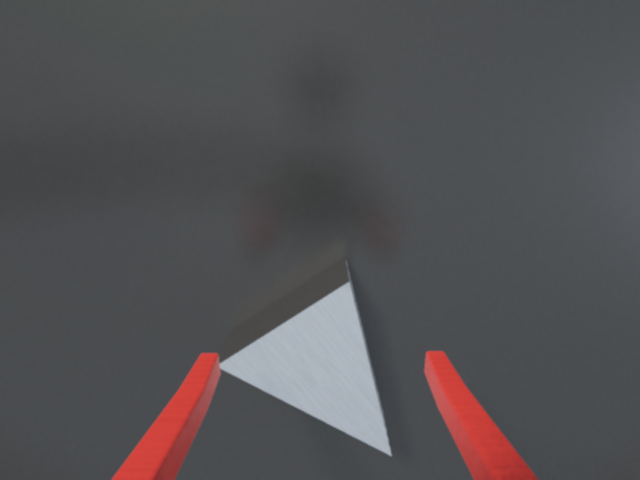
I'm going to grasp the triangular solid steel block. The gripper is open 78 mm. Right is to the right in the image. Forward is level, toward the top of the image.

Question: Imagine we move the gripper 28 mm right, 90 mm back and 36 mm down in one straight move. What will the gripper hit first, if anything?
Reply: Nothing

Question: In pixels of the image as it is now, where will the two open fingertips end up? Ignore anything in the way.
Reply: (300, 463) and (445, 462)
